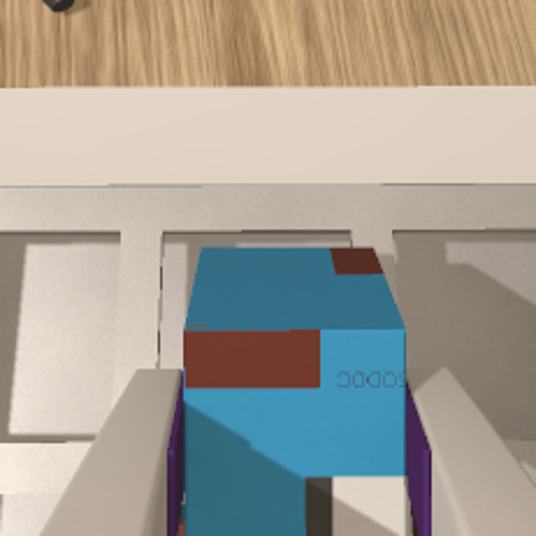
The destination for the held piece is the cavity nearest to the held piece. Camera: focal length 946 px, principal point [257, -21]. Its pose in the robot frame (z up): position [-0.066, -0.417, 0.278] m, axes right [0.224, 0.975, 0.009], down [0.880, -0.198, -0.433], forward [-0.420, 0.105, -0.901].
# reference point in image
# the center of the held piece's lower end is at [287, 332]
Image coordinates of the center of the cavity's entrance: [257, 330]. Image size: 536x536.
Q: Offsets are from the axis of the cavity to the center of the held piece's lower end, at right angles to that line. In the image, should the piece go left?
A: Yes
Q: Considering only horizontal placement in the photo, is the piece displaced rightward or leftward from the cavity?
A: It's displaced rightward.
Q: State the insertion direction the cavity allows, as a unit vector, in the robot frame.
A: [0.00, 0.00, -1.00]
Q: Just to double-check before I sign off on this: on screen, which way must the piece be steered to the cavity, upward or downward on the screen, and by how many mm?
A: Upward, 1 mm
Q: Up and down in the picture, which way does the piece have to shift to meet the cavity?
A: Up
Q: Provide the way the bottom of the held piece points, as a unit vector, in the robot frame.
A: [-0.43, 0.11, -0.89]
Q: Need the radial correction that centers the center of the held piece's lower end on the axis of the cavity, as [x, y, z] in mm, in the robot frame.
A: [-2.1, -4.8, 0.0]
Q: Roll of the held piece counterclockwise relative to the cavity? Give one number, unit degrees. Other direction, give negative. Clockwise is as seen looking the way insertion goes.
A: 0
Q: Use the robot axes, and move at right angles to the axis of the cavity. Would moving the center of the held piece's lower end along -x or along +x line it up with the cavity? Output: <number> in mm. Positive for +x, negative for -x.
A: -2
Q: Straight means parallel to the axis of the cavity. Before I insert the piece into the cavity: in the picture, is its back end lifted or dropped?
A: Dropped
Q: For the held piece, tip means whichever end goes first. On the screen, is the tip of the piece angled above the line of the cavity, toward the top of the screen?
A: Yes
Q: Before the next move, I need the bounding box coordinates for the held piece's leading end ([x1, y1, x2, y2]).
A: [201, 246, 373, 417]
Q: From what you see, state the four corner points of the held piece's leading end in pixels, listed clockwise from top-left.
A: [201, 246], [373, 246], [373, 416], [202, 417]
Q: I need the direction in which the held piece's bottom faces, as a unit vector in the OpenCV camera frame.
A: [0.00, -0.02, 1.00]
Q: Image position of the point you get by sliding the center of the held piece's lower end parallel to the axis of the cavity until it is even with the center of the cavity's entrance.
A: [285, 336]
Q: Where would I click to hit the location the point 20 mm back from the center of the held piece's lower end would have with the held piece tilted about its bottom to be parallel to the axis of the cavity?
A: [292, 319]
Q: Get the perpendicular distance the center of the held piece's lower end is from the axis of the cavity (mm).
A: 5
